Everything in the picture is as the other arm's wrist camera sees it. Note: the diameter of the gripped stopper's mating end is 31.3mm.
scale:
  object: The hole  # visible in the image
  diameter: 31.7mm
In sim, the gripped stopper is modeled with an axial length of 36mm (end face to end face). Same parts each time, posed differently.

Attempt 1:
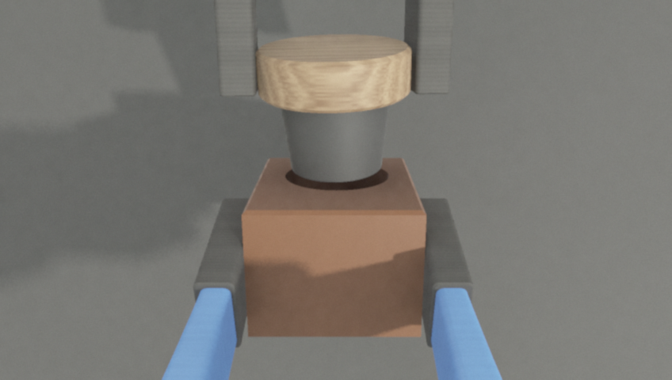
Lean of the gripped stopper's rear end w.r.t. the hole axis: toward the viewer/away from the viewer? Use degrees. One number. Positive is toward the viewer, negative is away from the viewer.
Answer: 6.6
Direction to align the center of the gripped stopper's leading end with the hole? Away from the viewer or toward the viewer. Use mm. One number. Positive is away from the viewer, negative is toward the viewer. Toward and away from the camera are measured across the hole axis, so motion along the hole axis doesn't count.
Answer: -0.1
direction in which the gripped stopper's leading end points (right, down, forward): [0.02, 0.91, 0.40]

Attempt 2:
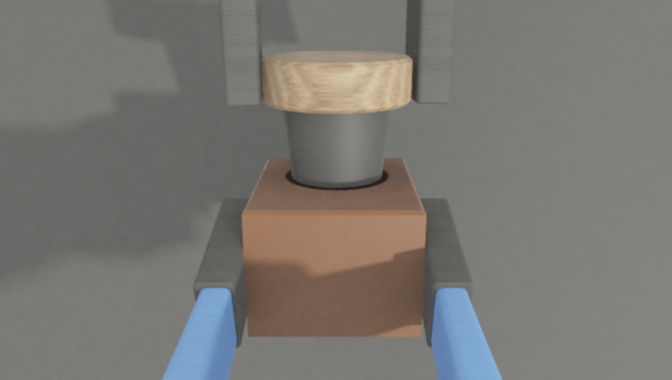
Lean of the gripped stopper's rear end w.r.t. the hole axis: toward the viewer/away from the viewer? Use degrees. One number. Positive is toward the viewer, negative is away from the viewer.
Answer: 0.0
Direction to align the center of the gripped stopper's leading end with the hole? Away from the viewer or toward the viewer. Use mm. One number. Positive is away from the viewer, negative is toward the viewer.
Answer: -0.2
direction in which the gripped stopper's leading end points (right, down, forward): [0.00, 0.96, 0.30]

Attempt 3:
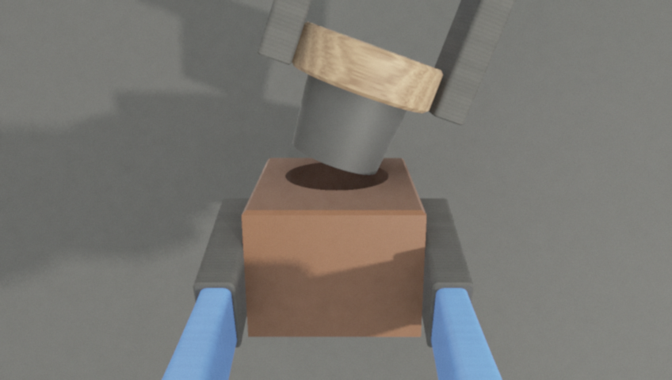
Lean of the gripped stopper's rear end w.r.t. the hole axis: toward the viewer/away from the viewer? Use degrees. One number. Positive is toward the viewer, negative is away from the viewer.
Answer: -1.9
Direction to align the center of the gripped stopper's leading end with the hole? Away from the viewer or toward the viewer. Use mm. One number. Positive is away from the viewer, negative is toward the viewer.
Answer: -3.7
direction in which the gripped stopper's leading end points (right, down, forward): [-0.33, 0.91, 0.25]

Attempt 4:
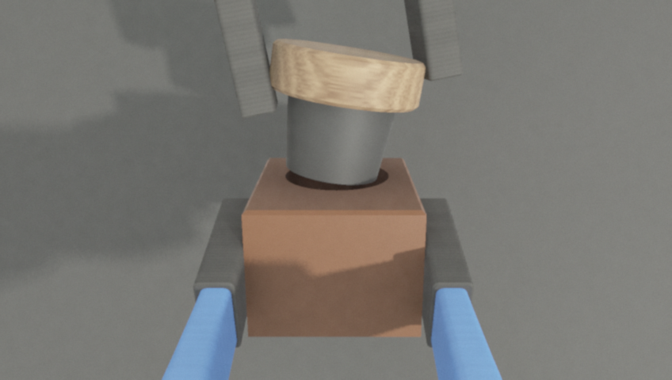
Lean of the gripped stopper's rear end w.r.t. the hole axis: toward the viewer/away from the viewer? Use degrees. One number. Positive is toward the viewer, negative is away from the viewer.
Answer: -0.6
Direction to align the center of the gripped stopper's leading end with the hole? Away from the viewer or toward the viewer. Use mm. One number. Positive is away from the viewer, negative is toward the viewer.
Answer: 2.8
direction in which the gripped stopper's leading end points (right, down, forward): [-0.15, 0.95, 0.28]

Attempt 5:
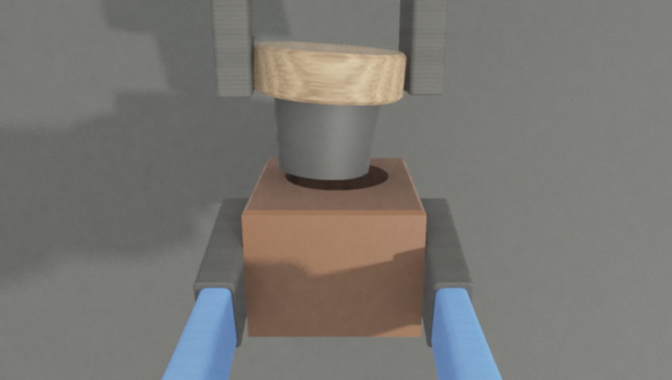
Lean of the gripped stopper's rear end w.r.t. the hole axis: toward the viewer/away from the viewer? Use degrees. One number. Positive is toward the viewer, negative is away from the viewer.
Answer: -0.4
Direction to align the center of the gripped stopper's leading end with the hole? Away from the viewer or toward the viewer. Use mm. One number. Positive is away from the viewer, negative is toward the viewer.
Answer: 0.3
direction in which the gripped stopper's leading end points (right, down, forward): [-0.07, 0.96, 0.29]

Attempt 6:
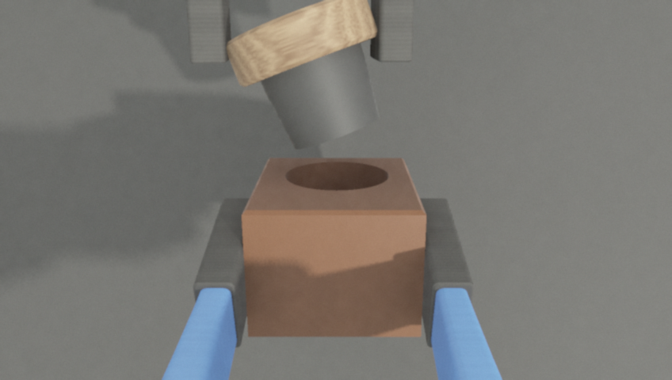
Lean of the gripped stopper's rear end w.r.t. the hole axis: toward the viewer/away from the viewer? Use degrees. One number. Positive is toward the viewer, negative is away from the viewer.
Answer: -5.0
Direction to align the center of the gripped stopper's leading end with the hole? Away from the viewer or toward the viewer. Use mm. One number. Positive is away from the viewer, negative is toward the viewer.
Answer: -3.0
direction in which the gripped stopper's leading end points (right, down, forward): [0.35, 0.91, 0.20]

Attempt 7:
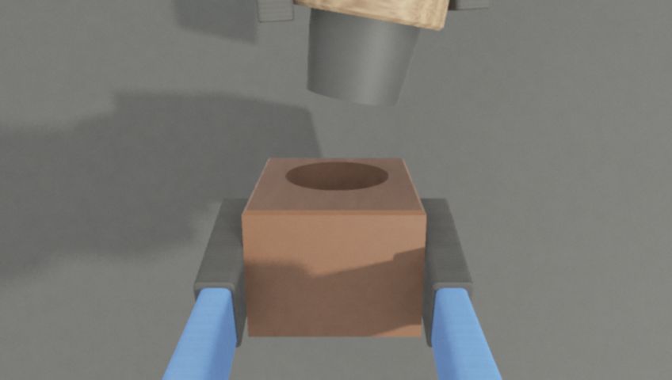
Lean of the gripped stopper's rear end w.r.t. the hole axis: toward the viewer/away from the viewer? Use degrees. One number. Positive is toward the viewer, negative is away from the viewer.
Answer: -0.9
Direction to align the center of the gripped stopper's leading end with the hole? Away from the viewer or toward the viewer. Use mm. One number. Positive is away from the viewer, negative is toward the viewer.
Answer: -0.3
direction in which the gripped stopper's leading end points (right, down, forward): [-0.17, 0.95, 0.28]

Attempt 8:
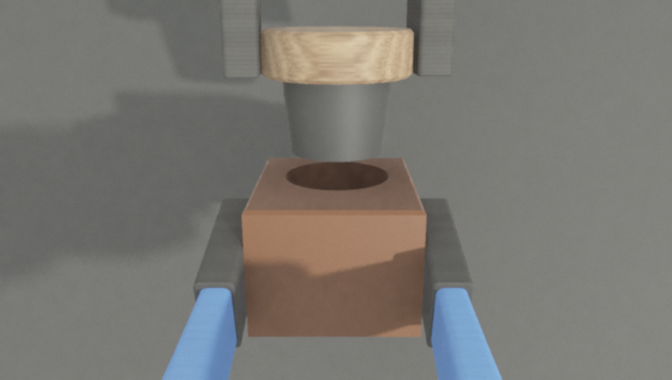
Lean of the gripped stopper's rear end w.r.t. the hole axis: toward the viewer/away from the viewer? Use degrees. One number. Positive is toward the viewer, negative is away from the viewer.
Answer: 0.0
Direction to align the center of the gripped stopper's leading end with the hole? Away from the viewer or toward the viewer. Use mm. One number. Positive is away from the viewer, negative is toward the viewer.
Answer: 0.0
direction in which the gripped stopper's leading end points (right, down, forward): [0.00, 0.96, 0.30]
